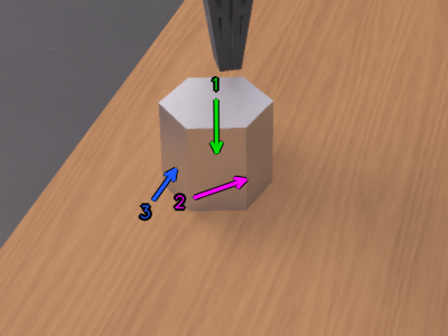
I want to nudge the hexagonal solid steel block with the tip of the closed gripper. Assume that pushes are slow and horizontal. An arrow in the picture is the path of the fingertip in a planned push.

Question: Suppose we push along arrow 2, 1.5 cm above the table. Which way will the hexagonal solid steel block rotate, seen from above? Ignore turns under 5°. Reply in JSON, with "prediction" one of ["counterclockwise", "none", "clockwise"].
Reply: {"prediction": "counterclockwise"}
